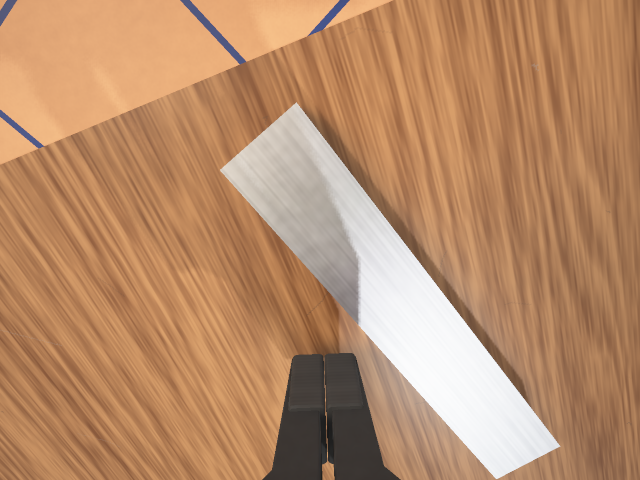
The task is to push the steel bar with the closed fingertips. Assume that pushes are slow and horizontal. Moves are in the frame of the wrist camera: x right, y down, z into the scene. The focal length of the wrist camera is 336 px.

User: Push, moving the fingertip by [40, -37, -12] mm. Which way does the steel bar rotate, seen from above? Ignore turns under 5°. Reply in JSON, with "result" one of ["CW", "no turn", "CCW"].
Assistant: {"result": "CW"}
